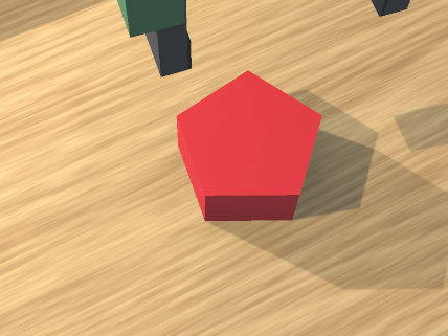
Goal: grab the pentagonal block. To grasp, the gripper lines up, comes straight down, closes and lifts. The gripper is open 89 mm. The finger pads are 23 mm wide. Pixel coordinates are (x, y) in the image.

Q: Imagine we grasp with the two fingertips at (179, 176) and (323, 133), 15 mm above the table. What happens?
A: It's held firmly, and lifts cleanly.
